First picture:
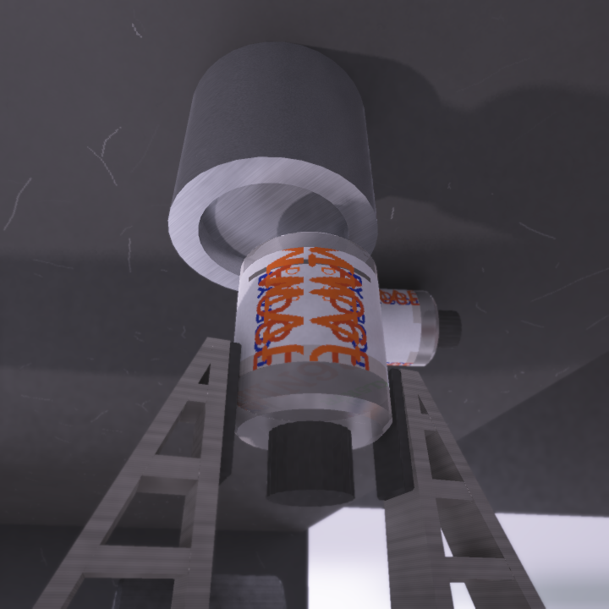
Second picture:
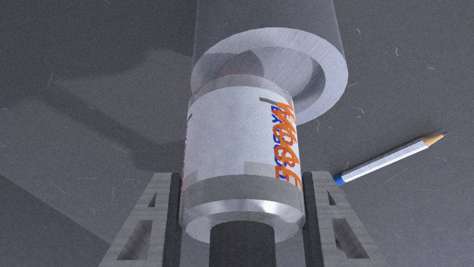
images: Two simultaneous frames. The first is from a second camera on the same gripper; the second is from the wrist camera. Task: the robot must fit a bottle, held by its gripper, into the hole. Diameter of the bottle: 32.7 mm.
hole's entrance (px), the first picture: x=274, y=239
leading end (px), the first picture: x=308, y=270
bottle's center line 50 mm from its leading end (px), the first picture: x=310, y=486
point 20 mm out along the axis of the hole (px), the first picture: x=271, y=308
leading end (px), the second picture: x=240, y=105
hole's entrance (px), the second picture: x=268, y=88
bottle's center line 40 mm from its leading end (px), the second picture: x=242, y=230
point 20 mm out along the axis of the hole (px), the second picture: x=271, y=140
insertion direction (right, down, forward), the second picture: [0.00, -0.84, 0.54]
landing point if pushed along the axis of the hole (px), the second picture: x=240, y=87
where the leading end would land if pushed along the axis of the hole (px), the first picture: x=308, y=248
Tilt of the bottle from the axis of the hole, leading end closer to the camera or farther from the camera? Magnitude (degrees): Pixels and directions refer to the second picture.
0°
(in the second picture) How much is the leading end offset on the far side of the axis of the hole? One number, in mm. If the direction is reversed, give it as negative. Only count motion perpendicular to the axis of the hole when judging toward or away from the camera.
-0.8
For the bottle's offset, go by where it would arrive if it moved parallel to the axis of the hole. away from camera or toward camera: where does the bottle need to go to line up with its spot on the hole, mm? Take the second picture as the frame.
away from camera, 0.8 mm
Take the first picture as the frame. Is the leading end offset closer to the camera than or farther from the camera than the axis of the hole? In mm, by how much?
farther, 3.2 mm
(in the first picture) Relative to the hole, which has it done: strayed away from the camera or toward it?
away
